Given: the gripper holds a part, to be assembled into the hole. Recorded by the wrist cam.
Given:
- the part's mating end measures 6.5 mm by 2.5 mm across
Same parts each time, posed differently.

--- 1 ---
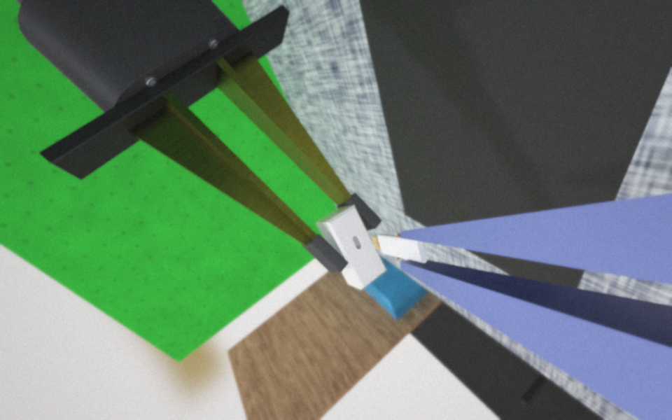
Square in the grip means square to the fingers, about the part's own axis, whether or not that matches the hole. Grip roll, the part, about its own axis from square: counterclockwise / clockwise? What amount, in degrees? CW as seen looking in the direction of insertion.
19° counterclockwise
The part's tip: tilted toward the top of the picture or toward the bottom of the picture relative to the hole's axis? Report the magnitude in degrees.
3° up
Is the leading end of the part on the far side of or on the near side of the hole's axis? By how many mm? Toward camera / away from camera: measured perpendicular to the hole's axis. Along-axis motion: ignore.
1.1 mm to the far side
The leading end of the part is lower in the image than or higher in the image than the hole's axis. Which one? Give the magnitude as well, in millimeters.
1.0 mm higher
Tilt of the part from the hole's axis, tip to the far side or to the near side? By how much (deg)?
1° to the near side
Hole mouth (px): [357, 242]
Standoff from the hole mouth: 14.9 mm

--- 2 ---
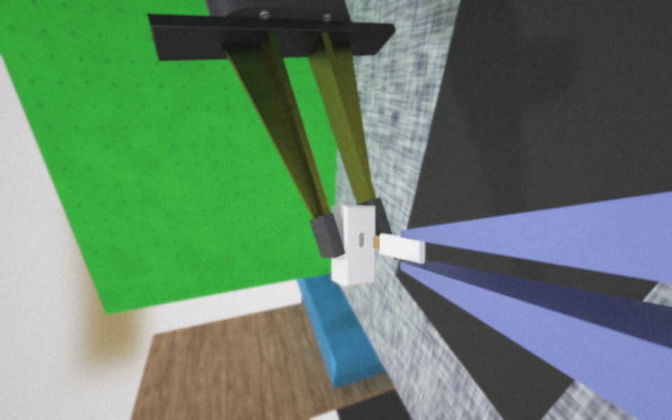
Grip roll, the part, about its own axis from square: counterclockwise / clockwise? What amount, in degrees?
0°
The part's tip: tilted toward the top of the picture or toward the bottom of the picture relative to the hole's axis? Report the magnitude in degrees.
0°
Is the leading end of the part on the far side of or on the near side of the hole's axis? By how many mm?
0.0 mm
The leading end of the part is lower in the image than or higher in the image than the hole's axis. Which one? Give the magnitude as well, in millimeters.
0.0 mm
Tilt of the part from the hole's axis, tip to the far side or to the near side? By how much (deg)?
0°
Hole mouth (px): [362, 239]
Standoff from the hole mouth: 11.8 mm

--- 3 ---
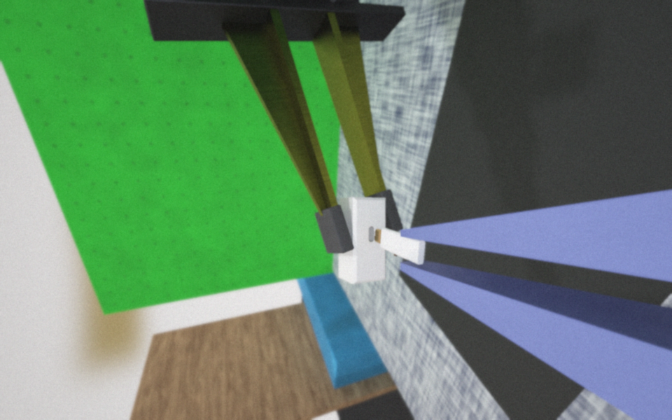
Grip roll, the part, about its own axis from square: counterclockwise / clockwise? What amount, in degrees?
0°
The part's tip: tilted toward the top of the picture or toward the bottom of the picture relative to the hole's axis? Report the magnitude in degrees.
8° up
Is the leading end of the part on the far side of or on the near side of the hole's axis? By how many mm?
1.7 mm to the far side
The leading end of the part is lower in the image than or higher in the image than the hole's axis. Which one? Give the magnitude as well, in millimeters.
0.1 mm lower
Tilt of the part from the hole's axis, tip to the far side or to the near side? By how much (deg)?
1° to the far side
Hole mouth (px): [371, 234]
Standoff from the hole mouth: 1.8 mm

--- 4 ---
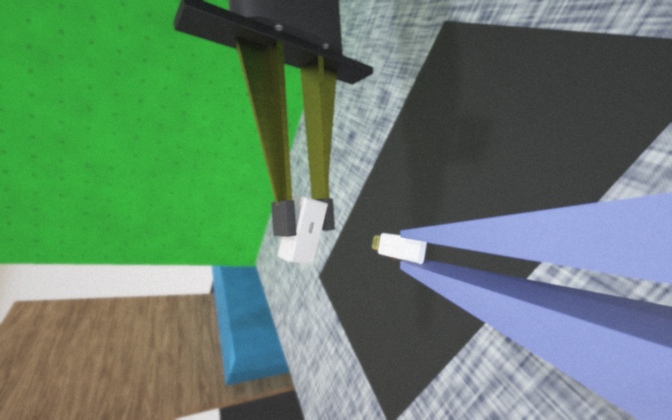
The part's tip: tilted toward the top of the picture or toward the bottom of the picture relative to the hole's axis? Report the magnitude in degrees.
3° down
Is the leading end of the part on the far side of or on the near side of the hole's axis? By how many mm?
1.3 mm to the near side
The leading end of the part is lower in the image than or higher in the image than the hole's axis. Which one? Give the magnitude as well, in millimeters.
1.7 mm higher
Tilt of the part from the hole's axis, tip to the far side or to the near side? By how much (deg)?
14° to the far side
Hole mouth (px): [311, 227]
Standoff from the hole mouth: 55.1 mm

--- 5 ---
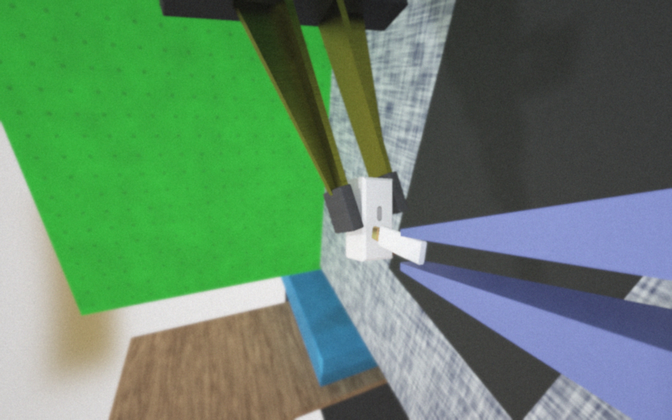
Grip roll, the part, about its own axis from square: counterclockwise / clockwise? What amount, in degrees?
1° clockwise
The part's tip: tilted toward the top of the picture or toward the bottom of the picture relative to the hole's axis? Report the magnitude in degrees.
10° up
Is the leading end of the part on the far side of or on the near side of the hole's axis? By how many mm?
5.4 mm to the near side
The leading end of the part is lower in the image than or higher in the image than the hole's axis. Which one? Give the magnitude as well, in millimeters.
9.3 mm lower
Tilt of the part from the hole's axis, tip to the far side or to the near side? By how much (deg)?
1° to the far side
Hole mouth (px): [380, 213]
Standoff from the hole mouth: 3.3 mm
